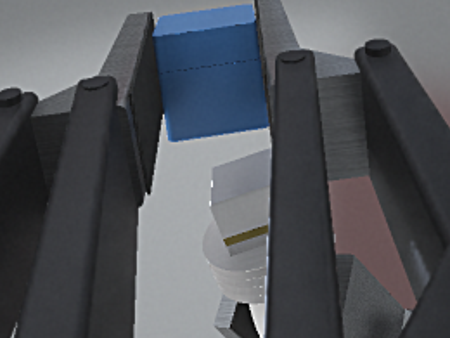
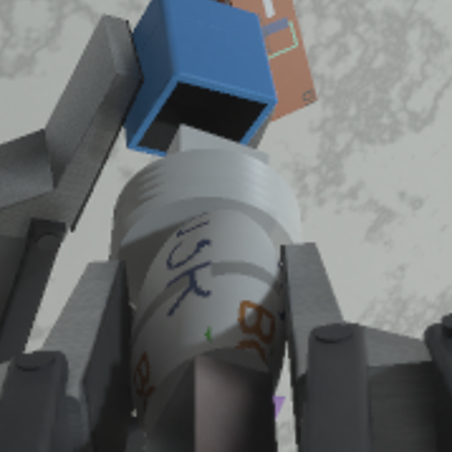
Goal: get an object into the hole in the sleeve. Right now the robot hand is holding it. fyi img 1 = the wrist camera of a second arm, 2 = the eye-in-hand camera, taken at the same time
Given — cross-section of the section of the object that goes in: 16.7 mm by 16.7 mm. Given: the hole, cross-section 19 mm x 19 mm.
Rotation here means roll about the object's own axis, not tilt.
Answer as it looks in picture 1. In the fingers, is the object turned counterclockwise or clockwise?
Counterclockwise
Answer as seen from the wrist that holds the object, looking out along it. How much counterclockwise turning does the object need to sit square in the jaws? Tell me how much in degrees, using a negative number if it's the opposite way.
+28
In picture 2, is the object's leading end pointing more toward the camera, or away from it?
Away
